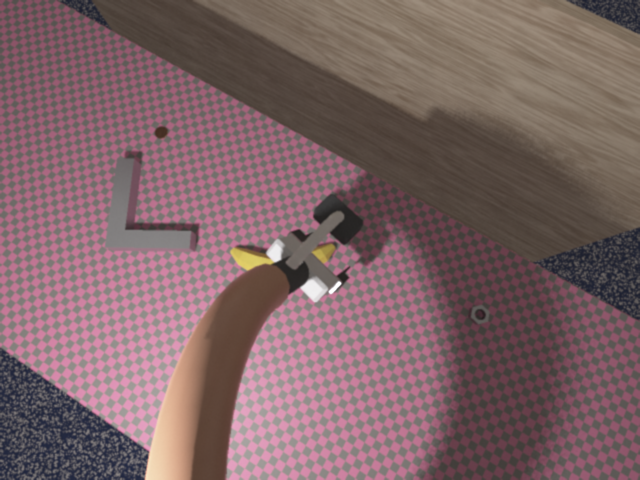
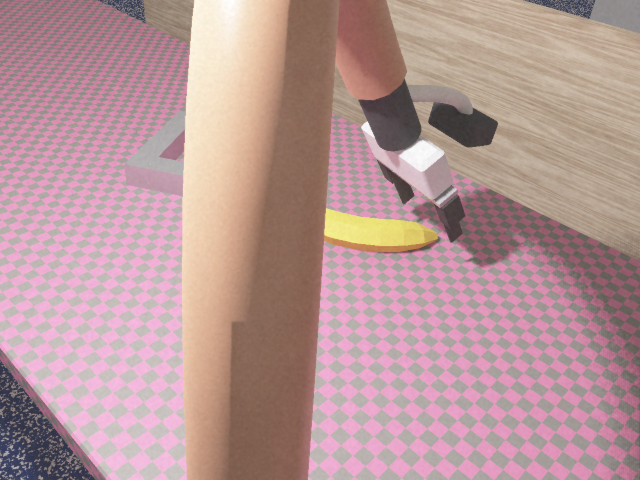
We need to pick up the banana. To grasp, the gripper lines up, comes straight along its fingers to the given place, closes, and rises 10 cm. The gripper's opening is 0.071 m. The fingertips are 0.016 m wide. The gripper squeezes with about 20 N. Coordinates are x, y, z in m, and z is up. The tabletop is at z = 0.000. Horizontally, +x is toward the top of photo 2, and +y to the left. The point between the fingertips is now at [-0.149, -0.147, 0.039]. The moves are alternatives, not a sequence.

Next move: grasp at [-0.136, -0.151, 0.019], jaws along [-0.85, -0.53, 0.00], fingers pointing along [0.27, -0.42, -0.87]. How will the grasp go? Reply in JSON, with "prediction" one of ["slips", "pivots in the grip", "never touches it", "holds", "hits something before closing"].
{"prediction": "slips"}

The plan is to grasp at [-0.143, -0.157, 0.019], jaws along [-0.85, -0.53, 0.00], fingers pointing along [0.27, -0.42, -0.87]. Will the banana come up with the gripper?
No.

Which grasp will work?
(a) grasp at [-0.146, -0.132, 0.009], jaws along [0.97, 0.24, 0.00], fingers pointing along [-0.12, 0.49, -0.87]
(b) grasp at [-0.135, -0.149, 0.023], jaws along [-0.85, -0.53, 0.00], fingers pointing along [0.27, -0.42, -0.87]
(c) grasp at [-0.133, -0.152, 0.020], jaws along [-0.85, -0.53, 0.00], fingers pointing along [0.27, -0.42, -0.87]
(a)

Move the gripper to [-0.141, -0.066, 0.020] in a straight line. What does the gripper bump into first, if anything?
Nothing

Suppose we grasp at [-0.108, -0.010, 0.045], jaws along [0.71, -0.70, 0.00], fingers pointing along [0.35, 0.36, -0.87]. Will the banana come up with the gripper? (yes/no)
no

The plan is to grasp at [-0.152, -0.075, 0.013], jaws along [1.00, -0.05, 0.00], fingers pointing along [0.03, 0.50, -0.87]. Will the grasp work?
Yes.

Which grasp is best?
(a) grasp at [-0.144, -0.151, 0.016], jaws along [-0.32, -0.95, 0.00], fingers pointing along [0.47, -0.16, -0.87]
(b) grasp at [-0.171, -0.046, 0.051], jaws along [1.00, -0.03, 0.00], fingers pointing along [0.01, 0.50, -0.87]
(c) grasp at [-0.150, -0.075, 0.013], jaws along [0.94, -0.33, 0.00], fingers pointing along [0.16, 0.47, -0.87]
(c)

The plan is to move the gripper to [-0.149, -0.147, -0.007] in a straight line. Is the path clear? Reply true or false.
false

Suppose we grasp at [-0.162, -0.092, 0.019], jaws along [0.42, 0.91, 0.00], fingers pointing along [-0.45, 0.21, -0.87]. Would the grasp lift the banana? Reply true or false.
false

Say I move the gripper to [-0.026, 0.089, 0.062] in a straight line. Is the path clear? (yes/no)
yes
